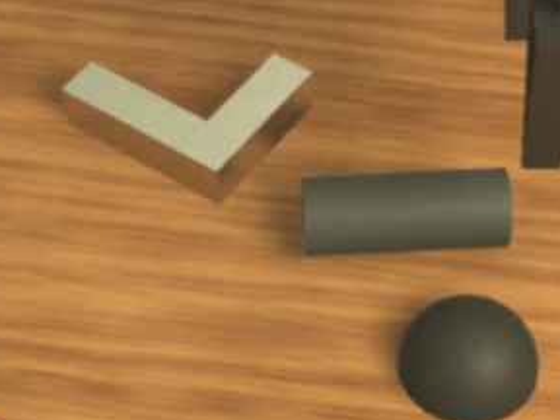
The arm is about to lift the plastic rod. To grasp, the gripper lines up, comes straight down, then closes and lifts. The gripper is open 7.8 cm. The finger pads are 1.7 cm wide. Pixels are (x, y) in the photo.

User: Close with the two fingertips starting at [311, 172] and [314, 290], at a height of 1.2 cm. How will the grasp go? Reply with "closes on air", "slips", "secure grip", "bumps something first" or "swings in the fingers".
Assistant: secure grip
